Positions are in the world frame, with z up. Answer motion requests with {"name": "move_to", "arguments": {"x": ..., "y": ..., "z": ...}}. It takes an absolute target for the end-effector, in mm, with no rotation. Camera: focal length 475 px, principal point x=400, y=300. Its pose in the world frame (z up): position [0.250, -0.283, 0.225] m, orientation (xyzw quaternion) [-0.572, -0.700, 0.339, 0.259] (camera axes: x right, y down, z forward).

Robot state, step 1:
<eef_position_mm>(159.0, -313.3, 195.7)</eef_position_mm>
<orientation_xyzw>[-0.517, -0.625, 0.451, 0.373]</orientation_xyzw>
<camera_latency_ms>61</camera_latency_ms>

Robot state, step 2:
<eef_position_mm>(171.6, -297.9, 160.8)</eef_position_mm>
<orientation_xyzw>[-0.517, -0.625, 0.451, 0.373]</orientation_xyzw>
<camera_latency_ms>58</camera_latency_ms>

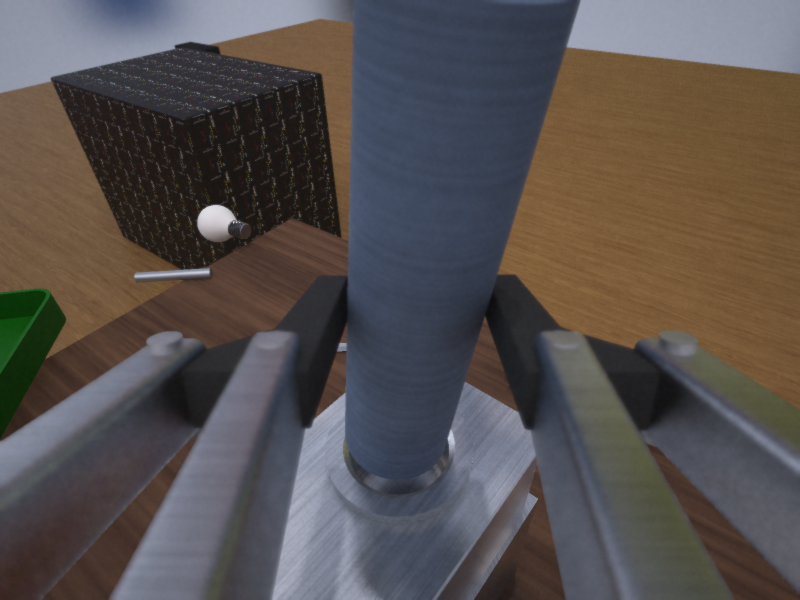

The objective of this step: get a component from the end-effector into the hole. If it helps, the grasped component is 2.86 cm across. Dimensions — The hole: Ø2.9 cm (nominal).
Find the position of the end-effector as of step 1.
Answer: (159.0, -313.3, 195.7)
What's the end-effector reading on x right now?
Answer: 171.6 mm
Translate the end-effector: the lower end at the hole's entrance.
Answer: {"name": "move_to", "arguments": {"x": 171.8, "y": -297.2, "z": 155.0}}
